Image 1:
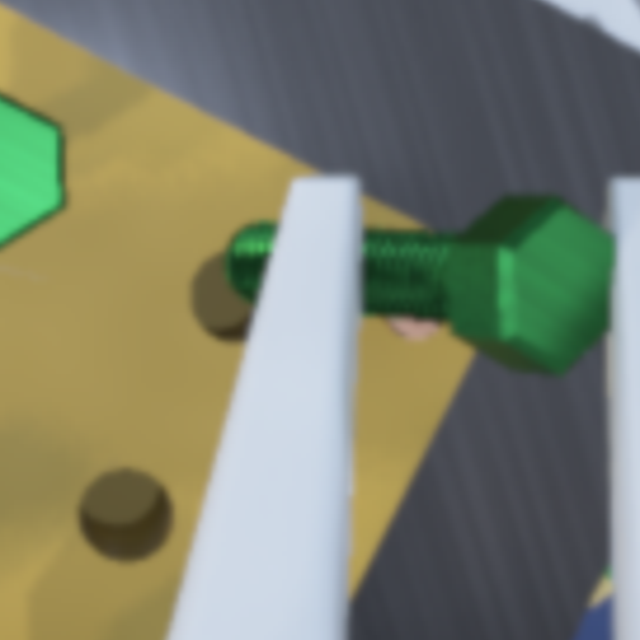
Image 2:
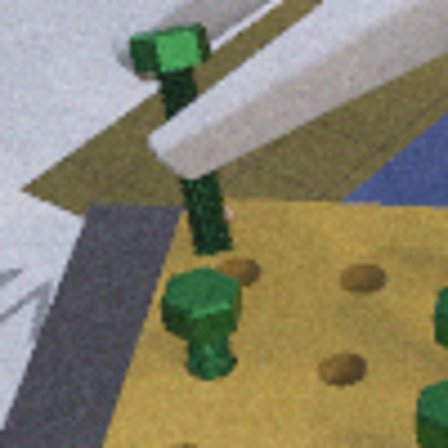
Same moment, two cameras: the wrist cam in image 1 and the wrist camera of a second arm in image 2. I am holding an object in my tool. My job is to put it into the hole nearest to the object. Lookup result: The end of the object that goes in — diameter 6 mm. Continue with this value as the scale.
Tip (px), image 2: x=214, y=251
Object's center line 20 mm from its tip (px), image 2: x=183, y=109
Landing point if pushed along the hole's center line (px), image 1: x=251, y=260
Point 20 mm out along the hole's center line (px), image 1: x=268, y=310
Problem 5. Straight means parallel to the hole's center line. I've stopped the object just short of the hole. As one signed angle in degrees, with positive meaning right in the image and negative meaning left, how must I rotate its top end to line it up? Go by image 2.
4°
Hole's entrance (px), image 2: x=237, y=273
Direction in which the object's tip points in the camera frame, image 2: [0.16, 0.95, 0.25]
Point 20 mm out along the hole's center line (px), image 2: x=221, y=156
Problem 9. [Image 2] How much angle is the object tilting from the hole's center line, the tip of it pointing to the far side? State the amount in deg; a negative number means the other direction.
-29
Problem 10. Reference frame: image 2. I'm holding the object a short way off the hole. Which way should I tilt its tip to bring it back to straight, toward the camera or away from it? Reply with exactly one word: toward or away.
away
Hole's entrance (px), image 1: x=237, y=296
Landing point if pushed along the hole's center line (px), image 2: x=218, y=273
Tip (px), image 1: x=256, y=262
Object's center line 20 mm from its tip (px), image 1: x=444, y=277
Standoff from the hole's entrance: 3.9 mm
